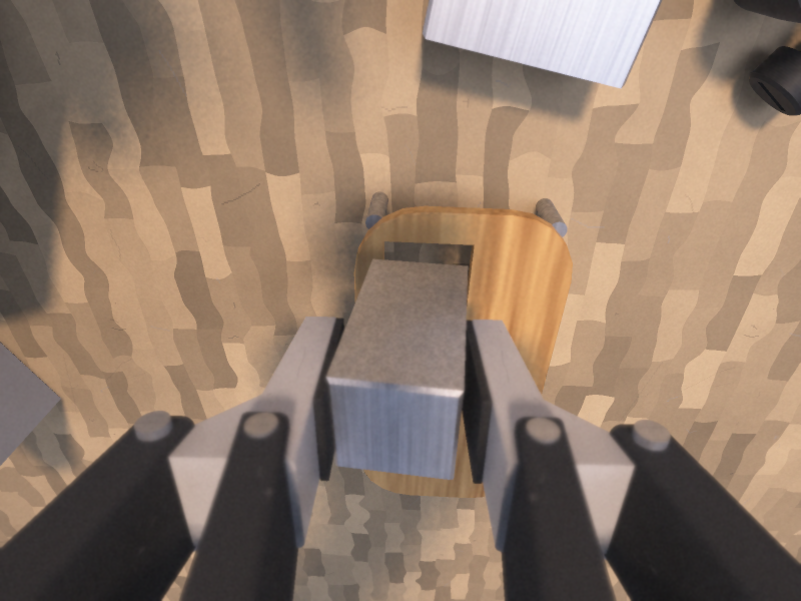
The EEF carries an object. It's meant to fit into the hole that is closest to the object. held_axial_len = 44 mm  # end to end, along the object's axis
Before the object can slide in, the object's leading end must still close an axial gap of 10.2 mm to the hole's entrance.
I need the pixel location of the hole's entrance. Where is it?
(426, 282)
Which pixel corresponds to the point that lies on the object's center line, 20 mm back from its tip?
(409, 349)
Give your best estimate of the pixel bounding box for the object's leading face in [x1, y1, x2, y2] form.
[376, 260, 464, 337]
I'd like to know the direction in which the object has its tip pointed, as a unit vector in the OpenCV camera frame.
[0.13, -0.54, 0.83]
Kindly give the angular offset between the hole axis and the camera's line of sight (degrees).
31
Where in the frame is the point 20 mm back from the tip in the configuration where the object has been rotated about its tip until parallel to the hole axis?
(417, 350)
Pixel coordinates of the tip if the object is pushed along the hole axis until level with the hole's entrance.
(419, 280)
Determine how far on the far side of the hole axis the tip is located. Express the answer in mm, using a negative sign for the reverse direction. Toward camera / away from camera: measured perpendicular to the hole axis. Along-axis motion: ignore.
-0.6
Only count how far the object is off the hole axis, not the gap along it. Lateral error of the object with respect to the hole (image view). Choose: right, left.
Left
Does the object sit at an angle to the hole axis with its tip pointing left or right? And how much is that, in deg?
5 degrees right
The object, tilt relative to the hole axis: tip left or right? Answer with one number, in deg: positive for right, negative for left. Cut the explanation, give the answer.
5
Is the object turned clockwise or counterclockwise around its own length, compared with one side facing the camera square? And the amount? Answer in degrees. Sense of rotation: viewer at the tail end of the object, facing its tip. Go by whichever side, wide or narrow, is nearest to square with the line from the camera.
7 degrees counterclockwise
